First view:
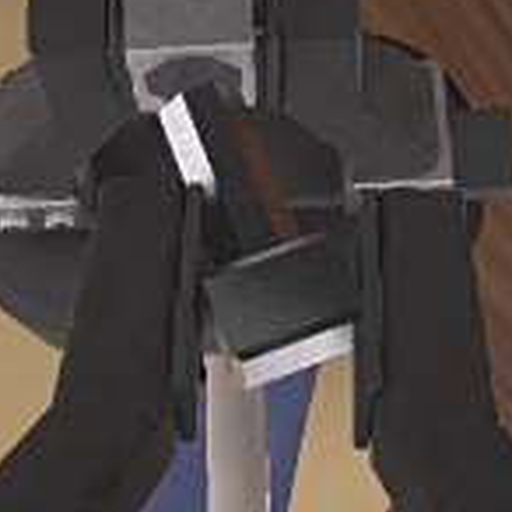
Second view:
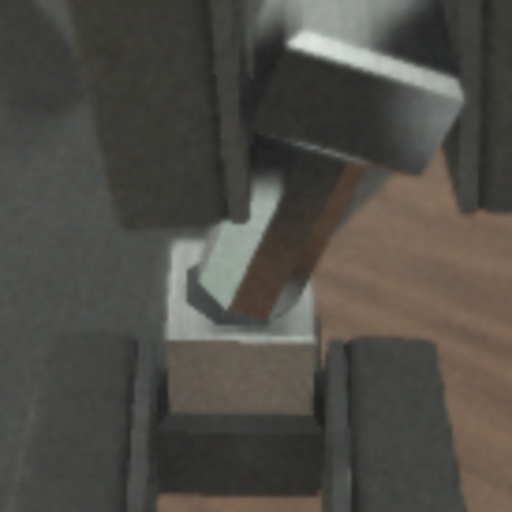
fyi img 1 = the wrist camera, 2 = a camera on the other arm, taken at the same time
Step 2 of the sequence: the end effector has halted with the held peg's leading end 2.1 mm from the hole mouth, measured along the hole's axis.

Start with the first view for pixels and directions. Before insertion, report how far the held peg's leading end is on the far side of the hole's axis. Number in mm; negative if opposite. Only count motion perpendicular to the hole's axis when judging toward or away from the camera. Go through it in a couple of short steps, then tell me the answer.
The first view: tip at x=198, y=104, hole at x=193, y=81
The second view: tip at x=246, y=282, hole at x=242, y=286
Let g be the gap along the axis, d the offset away from the first view's camera, and s the offset to the right in the first view
s ≈ 0.5 mm
In the first view it looks 2.7 mm out along the axis: 0.88 g + 0.48 d = 2.7
In the second view it looks 0.4 mm out along the axis: 0.73 g - 0.68 d - 0.03 s = 0.4
Solving: g = 2.1 mm, d = 1.7 mm
Answer: 1.7

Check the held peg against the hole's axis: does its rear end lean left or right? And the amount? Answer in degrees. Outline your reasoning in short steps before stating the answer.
Tip at x=198, y=104
30 mm back along its center line: x=294, y=342
If it were straight, that would be at x=208, y=359
The difference has a component of 87.3 px right
At about 9.43 px/mm, that's 87.3 / 9.43 = 9.3 mm
Its rear end leans asin(9.3 / 30) = 18° that way, so its tip points left
Answer: Right, 18°
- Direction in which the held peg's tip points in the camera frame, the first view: [-0.37, -0.89, 0.27]
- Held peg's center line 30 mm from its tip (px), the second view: x=368, y=28
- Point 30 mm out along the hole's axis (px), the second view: x=247, y=18
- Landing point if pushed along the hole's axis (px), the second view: x=246, y=298
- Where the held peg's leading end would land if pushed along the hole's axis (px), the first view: x=198, y=88
